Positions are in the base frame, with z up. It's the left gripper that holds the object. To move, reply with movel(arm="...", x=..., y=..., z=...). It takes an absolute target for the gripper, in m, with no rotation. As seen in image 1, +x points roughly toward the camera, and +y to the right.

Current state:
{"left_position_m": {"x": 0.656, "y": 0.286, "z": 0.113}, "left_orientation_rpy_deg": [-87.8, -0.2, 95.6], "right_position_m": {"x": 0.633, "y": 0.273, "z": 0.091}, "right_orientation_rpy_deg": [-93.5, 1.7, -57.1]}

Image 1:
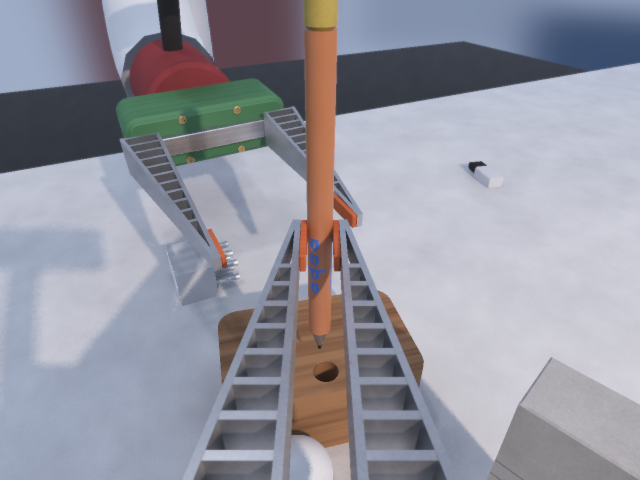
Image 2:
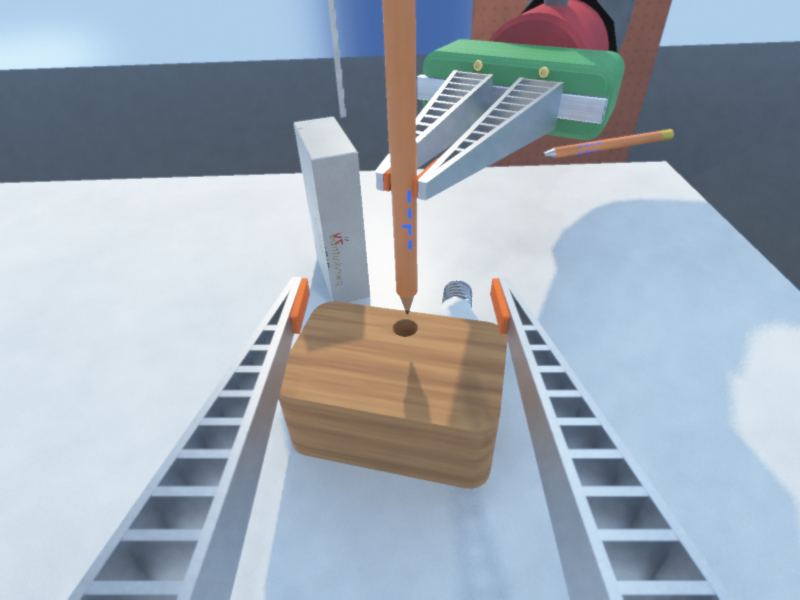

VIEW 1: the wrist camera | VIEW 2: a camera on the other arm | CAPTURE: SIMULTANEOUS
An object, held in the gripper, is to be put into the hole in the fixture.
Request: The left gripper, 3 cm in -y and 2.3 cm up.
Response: movel(arm="left", x=0.656, y=0.256, z=0.136)
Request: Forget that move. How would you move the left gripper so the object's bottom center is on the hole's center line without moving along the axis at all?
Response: movel(arm="left", x=0.659, y=0.289, z=0.113)
